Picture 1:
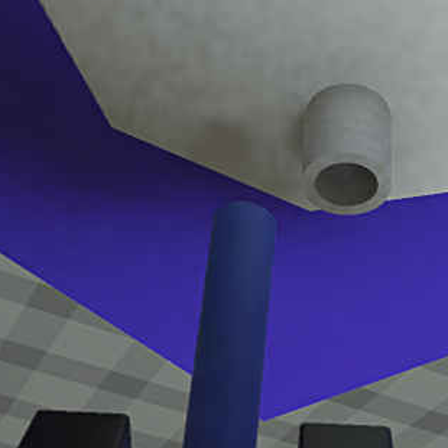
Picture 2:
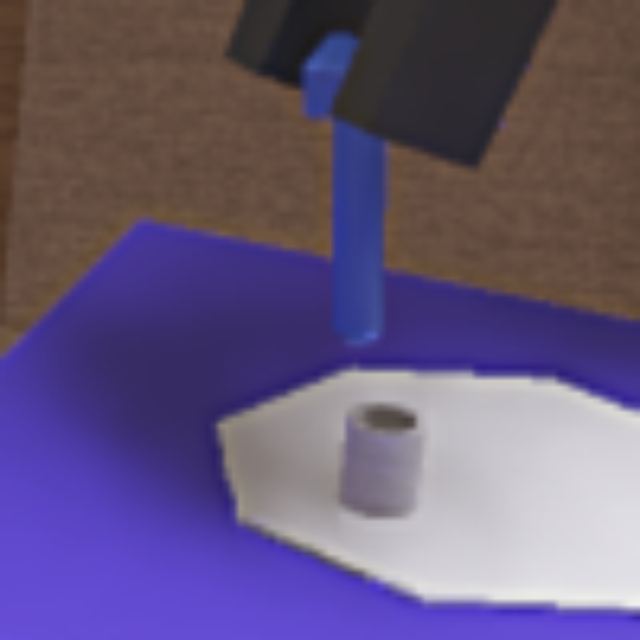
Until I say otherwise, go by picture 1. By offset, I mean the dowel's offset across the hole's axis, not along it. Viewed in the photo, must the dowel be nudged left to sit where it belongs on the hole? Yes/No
No
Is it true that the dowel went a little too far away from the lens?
No
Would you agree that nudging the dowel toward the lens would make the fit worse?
Yes
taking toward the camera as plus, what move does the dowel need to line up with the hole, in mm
-2 mm
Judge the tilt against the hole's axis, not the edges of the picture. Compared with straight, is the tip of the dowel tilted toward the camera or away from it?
The tip is tilted 7° toward the camera.
